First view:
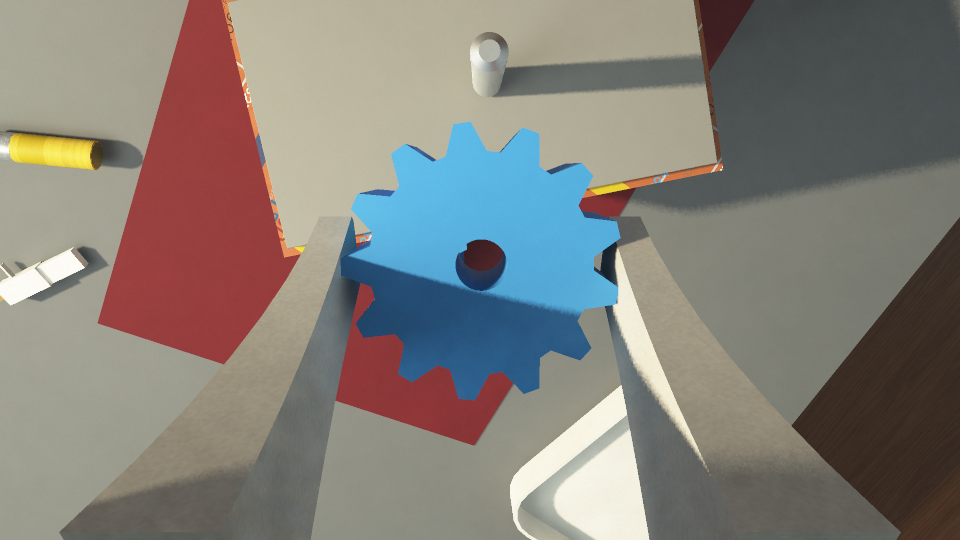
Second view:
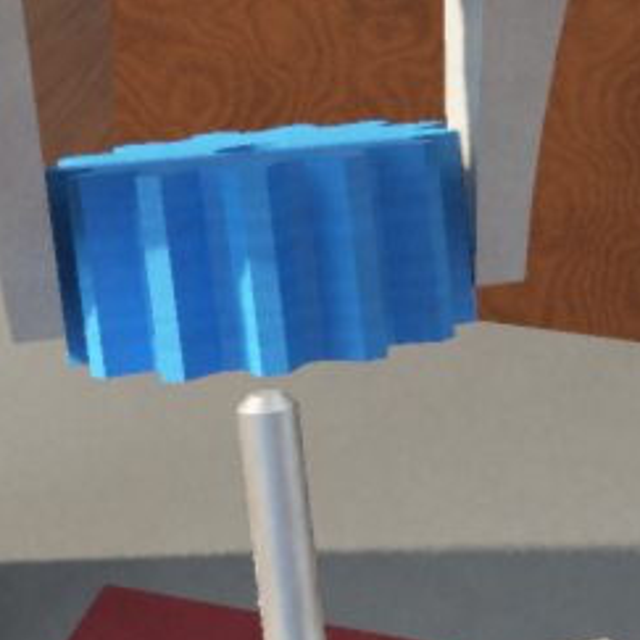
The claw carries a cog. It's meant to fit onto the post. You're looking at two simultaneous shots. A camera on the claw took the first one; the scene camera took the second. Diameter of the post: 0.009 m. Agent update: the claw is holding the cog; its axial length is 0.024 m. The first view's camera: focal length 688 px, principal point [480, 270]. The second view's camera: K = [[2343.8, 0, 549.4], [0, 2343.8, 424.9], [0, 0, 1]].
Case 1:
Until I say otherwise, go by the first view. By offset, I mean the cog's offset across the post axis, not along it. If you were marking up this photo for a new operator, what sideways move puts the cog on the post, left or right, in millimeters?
Right, 2 mm
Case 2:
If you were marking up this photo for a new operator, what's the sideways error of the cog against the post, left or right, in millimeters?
Left, 2 mm
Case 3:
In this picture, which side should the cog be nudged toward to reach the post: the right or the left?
It should be nudged toward the right.
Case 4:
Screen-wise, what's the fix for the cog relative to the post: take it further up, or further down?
Take it further up on the screen.
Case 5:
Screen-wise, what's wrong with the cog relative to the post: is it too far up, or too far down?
It's too far down on the screen.
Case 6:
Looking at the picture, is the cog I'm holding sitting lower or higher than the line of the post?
lower
